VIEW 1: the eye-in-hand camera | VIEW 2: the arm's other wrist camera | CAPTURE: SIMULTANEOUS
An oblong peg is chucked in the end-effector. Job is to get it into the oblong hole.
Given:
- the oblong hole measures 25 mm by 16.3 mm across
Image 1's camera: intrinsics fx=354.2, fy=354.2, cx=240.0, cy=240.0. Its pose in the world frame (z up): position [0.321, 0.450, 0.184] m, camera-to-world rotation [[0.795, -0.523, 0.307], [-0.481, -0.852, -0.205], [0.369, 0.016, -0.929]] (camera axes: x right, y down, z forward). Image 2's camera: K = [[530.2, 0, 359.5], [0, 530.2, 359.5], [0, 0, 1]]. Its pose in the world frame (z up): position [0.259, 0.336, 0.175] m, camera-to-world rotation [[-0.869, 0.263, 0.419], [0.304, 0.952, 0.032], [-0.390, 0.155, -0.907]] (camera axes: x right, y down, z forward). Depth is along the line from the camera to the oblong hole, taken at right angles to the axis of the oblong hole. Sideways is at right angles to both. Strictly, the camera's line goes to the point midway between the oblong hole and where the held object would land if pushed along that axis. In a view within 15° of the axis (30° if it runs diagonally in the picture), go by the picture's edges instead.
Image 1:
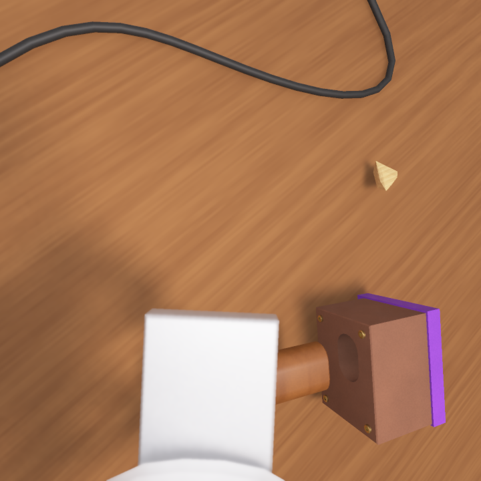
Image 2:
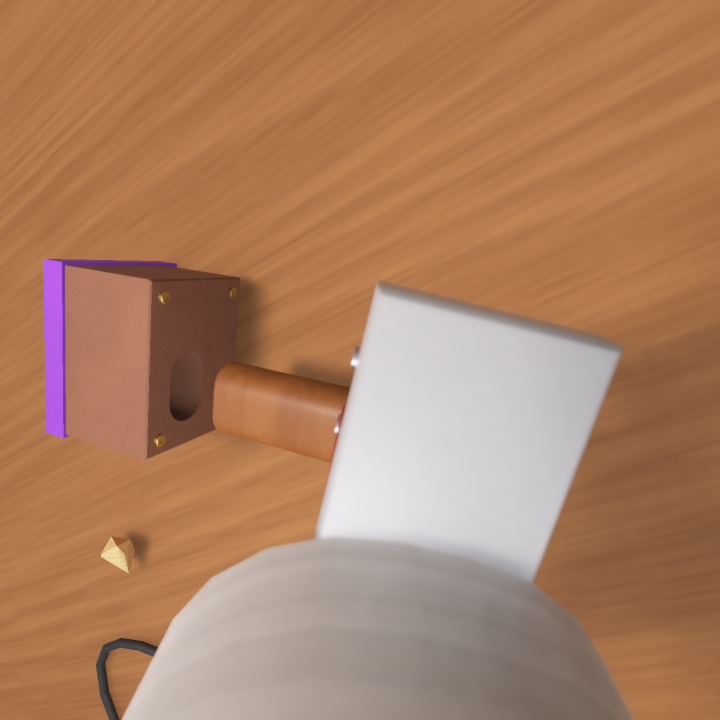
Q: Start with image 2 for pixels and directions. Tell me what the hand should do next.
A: It's lined up and straight, so push it straight in.
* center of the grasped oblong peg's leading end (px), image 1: (320, 365)
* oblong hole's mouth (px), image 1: (347, 357)
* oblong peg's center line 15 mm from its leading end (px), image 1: (295, 371)
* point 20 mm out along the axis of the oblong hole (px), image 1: (315, 366)
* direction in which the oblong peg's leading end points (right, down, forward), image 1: [0.93, -0.09, 0.37]
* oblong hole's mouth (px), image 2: (186, 386)
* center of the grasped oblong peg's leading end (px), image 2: (226, 396)
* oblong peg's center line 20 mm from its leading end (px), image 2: (277, 409)
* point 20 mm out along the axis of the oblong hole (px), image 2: (234, 398)
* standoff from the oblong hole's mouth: 16.9 mm
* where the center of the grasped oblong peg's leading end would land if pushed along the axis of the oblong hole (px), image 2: (186, 386)
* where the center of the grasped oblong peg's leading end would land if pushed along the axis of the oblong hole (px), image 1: (348, 357)
